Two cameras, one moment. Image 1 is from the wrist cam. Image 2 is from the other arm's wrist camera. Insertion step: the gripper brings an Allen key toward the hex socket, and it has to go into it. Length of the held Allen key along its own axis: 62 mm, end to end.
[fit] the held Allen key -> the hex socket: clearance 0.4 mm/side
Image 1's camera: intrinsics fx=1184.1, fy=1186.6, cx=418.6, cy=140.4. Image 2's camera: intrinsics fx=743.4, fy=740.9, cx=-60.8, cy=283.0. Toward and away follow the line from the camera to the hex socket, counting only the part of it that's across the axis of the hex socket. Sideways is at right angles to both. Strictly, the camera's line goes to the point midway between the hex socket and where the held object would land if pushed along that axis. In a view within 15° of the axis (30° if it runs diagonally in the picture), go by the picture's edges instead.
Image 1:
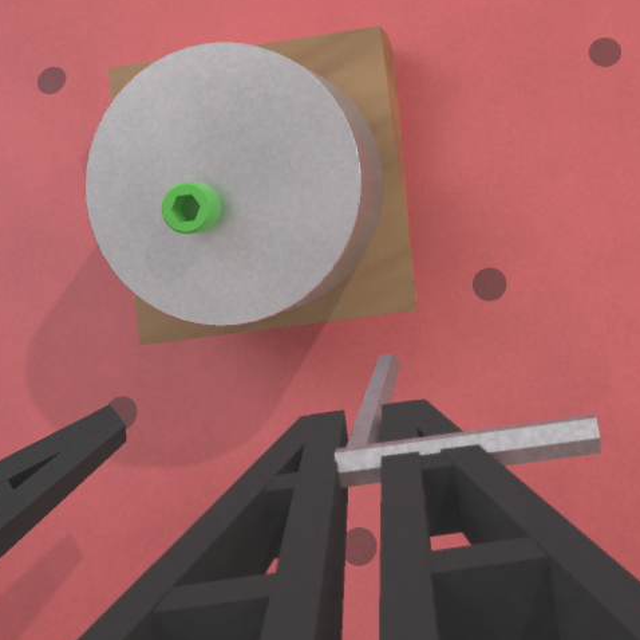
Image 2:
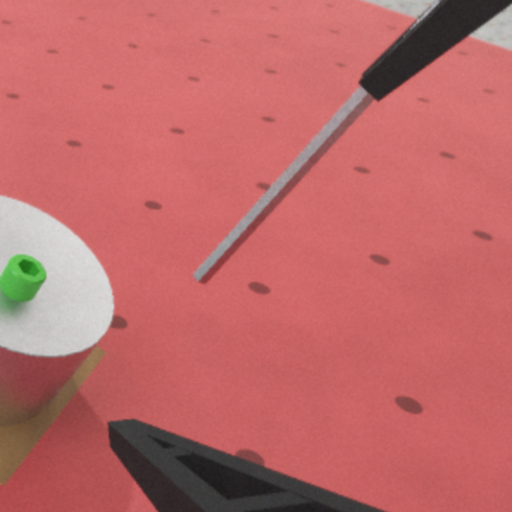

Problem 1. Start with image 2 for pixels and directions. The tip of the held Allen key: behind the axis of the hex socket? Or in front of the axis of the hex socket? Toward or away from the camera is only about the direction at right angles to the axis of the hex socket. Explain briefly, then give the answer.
Image 2: leading end at (199, 278), hex socket at (28, 267)
Image 1: leading end at (387, 365), hex socket at (185, 208)
Let g be the gap along the axis, d the offset away from image 2's camera, and s the offset to the right in image 2
s ≈ 26.5 mm
In image 2 it looks 15.2 mm out along the axis: 0.79 g + 0.61 d - 0.08 s = 15.2
In image 1 it looks -27.5 mm out along the axis: 0.3 g - 0.94 d - 0.17 s = -27.5
Solving: g = 2.4 mm, d = 25.2 mm
So: behind
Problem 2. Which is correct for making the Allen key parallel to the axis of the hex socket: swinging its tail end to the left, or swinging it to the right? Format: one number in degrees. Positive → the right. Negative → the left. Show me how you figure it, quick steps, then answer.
Leading end at (199, 278)
30 mm back along its center line: (307, 158)
If it were straight, that would be at (300, 160)
The difference has a component of 5.7 px to the right
At about 6.15 px/mm, that's 5.7 / 6.15 = 0.9 mm
Its tail end leans asin(0.9 / 30) = 2° that way, so its leading end points to the left
So: -2
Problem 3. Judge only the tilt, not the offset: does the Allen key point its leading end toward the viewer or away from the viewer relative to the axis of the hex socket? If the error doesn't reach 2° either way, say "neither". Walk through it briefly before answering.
Leading end at (199, 278)
30 mm back along its center line: (307, 158)
If it were straight, that would be at (300, 160)
The difference has a component of 6.5 px away from the viewer
At about 2.32 px/mm, that's 6.5 / 2.32 = 2.8 mm
Its tail end leans asin(2.8 / 30) = 5° that way, so its leading end points toward the viewer
So: toward
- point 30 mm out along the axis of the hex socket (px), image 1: (106, 207)
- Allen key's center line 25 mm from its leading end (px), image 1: (378, 396)
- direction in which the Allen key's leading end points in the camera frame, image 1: [0.02, 0.04, 1.00]
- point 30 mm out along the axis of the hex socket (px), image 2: (109, 135)
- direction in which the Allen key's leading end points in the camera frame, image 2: [-0.40, 0.68, 0.61]
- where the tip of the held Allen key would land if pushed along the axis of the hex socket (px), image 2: (192, 286)
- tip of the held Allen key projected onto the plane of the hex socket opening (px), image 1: (390, 363)
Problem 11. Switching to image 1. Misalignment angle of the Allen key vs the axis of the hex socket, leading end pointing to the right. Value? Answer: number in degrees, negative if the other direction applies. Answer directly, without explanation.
-6
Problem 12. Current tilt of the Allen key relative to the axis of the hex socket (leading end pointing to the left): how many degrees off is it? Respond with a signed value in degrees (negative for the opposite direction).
6
